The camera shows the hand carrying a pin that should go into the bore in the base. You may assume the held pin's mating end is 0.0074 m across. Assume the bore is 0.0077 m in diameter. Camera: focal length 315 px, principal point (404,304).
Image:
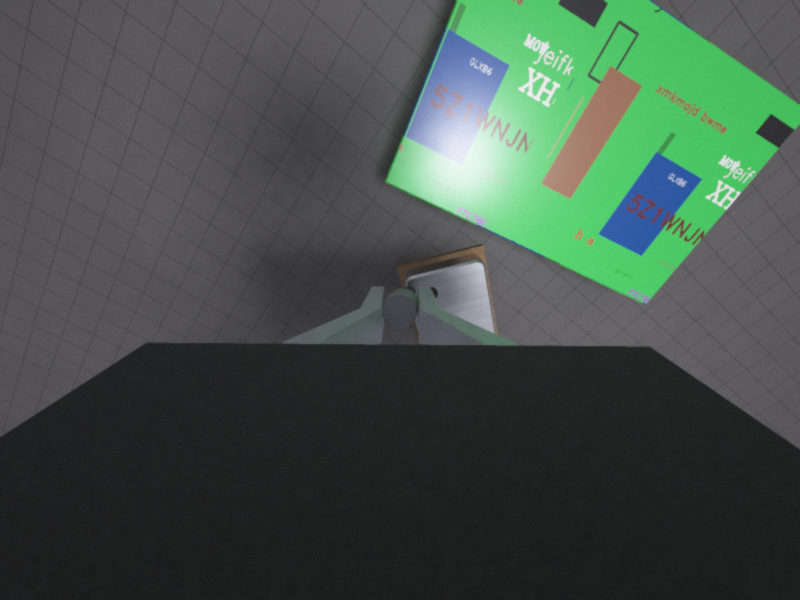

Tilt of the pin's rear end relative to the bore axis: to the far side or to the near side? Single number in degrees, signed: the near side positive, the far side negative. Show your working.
Tip at (409,293)
30 mm back along its center line: (401,306)
If it were straight, that would be at (410,321)
The difference has a component of 14.7 px to the near side
At about 2.13 px/mm, that's 14.7 / 2.13 = 6.9 mm
Its rear end leans asin(6.9 / 30) = 13° that way, so its tip points to the far side
Answer: 13
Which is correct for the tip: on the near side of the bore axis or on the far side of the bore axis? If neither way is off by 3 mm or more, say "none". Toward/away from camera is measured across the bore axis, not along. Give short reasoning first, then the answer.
Tip at (409,293), bore at (430,293)
Gap along the axis ≈ 1.1 mm
Pushed straight in, it lands at (408,292)
Its miss has a component of 4.1 px to the near side
Scale that way ≈ 1.79 px/mm
Offset = 4.1 / 1.79 = 2.3 mm
Answer: none
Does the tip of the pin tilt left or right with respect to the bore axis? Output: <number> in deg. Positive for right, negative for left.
5
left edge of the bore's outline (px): (423,294)
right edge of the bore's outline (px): (438,292)
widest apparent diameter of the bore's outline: 15 px
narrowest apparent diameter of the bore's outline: 14 px
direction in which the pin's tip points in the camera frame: [0.12, -0.22, 0.97]
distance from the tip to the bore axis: 11.1 mm
